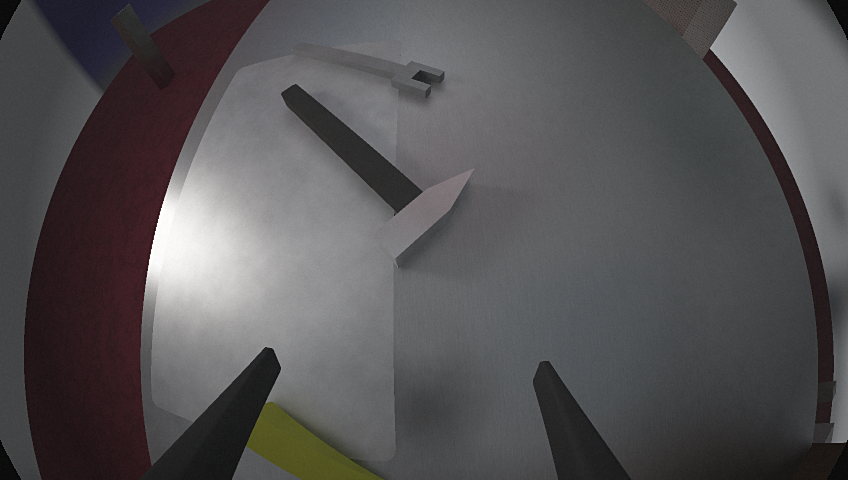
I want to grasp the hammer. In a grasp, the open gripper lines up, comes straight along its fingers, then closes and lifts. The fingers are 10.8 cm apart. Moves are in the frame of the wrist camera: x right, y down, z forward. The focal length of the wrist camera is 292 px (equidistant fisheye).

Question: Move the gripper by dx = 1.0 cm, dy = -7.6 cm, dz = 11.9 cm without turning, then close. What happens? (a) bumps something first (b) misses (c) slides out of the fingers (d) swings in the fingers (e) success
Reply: c

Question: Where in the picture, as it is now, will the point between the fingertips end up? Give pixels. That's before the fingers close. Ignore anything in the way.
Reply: (425, 208)
